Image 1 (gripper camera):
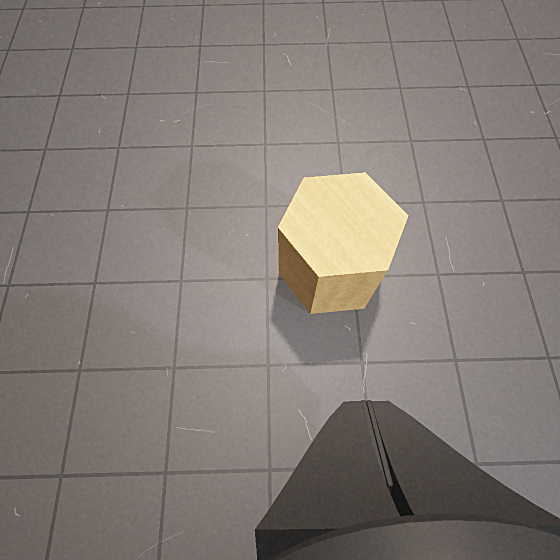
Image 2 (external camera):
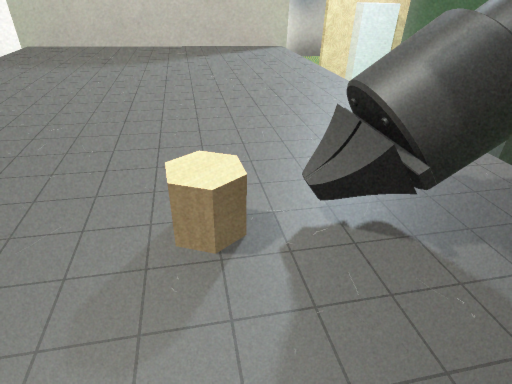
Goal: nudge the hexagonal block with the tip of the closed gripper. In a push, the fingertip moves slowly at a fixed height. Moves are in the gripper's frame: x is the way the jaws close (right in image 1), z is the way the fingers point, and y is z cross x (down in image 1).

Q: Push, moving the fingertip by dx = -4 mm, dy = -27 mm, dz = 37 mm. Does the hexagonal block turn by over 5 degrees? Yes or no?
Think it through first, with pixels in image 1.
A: The push goes from (363, 414) to (340, 280).
In image 1, it goes mostly up.
The center of mass is at (336, 247).
The push's line passes through the center of mass.
Pushing up, through the center of mass, slides it with almost no turn.
Answer: No
